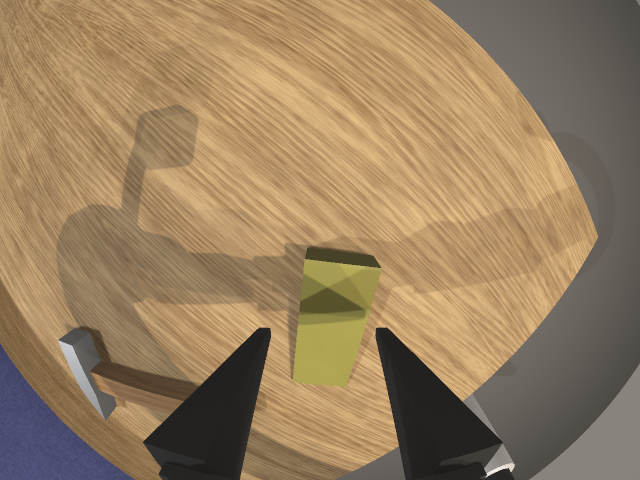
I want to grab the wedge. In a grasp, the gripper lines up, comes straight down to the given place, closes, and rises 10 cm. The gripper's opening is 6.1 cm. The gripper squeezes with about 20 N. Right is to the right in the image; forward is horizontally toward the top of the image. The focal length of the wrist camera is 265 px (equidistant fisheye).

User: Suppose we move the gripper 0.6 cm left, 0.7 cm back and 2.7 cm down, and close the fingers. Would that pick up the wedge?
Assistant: No.

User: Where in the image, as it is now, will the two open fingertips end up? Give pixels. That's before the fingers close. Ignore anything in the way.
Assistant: (270, 318) and (359, 318)

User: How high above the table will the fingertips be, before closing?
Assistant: 1.0 cm
